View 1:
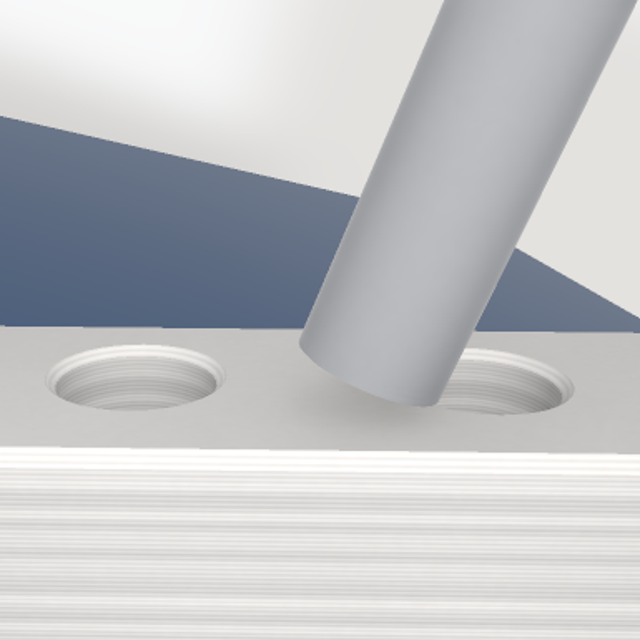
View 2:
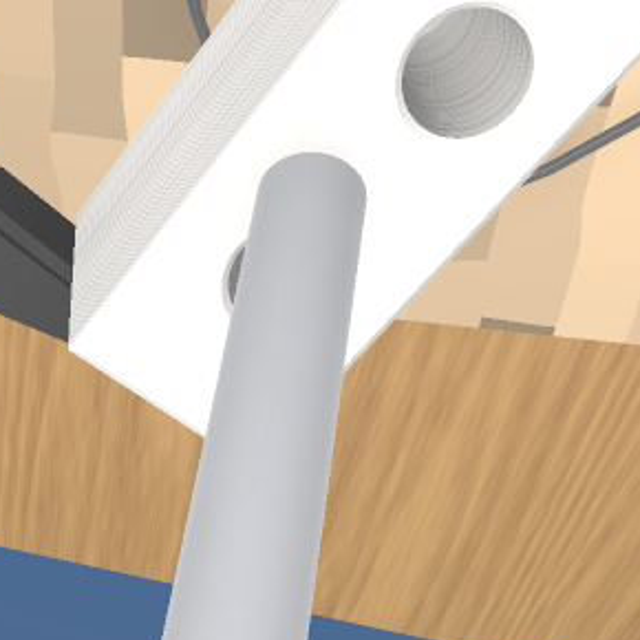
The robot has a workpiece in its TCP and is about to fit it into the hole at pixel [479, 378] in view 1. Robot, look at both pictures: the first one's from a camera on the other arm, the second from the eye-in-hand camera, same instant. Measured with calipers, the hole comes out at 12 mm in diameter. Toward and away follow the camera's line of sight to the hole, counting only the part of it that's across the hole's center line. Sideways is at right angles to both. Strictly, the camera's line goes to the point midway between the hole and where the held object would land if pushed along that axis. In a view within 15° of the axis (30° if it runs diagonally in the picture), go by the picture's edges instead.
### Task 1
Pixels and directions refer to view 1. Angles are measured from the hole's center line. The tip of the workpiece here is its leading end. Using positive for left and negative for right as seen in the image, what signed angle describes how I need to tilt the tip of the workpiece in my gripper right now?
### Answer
-20°
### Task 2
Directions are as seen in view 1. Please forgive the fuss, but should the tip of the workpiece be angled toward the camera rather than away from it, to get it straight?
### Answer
No
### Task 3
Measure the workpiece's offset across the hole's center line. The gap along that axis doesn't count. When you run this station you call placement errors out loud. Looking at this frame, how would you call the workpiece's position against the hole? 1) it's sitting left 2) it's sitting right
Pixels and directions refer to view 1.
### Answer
1
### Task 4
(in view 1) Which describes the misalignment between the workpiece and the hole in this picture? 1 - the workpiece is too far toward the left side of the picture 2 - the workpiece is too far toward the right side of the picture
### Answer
1
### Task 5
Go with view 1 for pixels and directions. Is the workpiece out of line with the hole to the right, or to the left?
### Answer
left
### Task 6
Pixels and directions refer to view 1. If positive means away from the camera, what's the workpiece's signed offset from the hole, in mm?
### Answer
-6.6 mm
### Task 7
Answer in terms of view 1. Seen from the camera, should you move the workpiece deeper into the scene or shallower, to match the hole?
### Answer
Deeper
